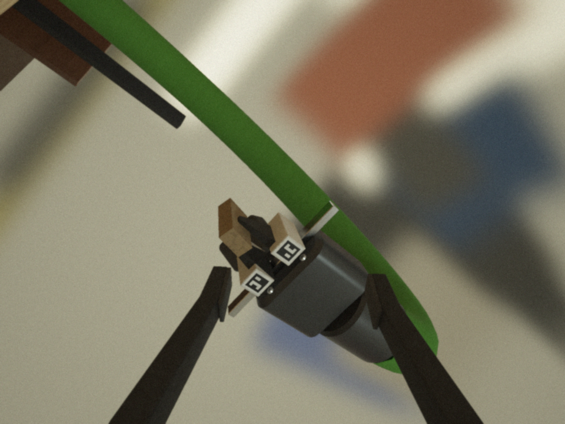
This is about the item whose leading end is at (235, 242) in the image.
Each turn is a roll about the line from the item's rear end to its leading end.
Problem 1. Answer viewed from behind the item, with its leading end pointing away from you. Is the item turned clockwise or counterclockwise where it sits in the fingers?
counterclockwise
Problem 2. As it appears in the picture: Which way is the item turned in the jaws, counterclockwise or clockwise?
clockwise
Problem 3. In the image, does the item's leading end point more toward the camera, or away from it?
toward
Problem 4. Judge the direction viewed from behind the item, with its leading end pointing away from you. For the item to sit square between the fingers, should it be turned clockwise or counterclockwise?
clockwise
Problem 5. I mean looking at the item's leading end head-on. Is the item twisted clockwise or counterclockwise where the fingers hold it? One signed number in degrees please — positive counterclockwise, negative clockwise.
-12.2
